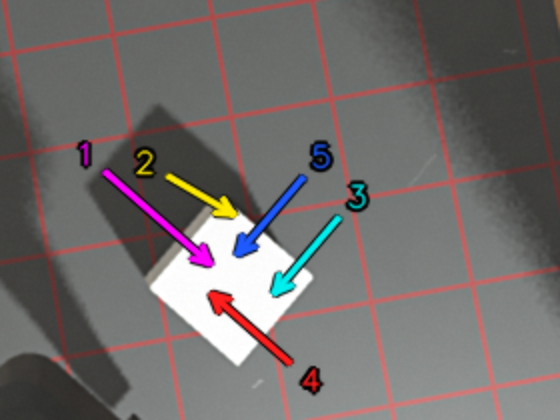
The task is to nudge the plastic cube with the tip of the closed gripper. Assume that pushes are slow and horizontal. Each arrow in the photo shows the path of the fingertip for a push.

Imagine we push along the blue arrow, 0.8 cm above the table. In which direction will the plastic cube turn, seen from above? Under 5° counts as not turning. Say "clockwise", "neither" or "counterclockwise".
neither
